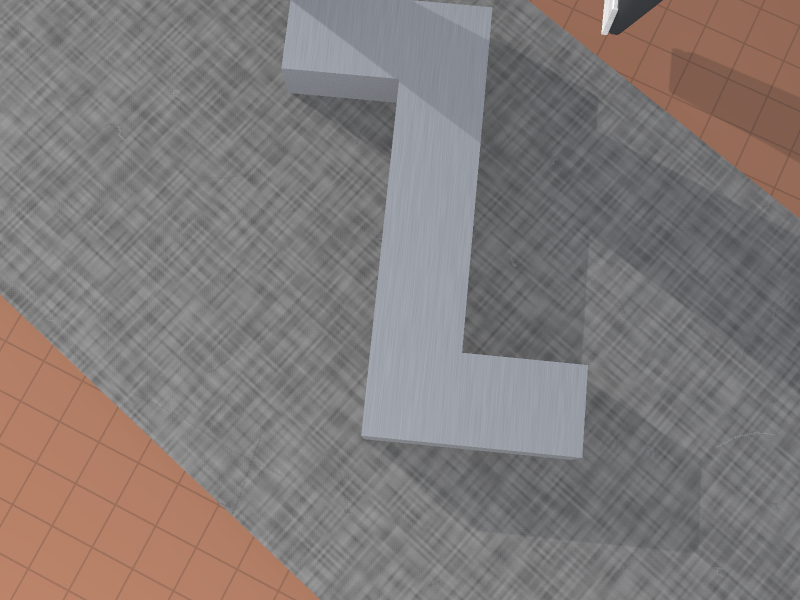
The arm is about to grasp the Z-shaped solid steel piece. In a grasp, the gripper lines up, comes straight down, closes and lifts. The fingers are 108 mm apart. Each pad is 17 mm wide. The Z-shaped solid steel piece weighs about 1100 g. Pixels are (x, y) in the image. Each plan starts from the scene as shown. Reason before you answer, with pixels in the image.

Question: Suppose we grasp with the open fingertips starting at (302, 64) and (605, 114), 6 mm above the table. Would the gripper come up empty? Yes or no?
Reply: Way in: a finger hits the Z-shaped solid steel piece at (292, 68).
Answer: Yes

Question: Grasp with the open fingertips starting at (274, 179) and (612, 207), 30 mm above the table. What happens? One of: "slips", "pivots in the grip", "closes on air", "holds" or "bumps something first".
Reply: Way in: clear.
Between the pads: nothing. They close 9 mm short of it.
Answer: closes on air

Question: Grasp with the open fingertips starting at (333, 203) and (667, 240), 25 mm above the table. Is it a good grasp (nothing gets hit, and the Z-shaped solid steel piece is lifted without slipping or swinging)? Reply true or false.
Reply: Way in: clear.
Between the pads: nothing. They close 4 mm short of it.
Answer: false

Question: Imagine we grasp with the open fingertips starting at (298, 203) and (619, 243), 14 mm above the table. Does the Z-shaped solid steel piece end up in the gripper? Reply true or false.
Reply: Way in: clear.
The fingers overlap it by 7 mm from their tips.
Width at the pads: 29 mm
Once gripped, the pads press on it head-on.
Weight: about 1100 g
Center of mass: (429, 220), 1 mm horizontally from the middle of where it's gripped
The pads can hold that.
Answer: true

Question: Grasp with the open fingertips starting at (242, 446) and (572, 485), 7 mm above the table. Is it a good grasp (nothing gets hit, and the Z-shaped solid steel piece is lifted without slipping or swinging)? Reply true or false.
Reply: Way in: clear.
The fingers overlap it by 13 mm from their tips.
They only catch its edge, so the first finger pushes it aside.
Answer: false
